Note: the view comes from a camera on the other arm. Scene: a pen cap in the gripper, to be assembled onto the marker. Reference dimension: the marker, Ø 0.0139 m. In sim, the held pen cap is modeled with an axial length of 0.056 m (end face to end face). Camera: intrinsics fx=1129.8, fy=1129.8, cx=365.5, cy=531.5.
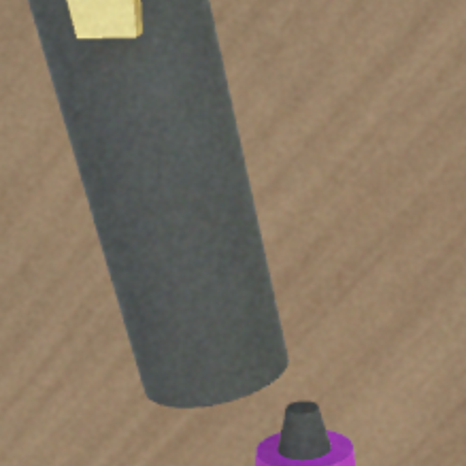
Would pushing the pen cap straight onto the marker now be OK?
No. Tilt the pen cap's tail end 8° to the right, pivoting on its leading end. Shift the pen cap 10.4 mm to the right and 4.2 mm toward the viewer. Then push it straight on.
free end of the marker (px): (302, 407)
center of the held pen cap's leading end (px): (217, 375)
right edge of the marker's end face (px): (318, 406)
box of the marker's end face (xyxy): [285, 400, 318, 413]
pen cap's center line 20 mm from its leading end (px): (177, 221)
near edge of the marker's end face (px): (303, 413)
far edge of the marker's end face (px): (301, 401)
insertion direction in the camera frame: [0.03, 0.87, 0.49]
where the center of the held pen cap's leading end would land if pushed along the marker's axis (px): (219, 399)
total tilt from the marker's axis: 9°
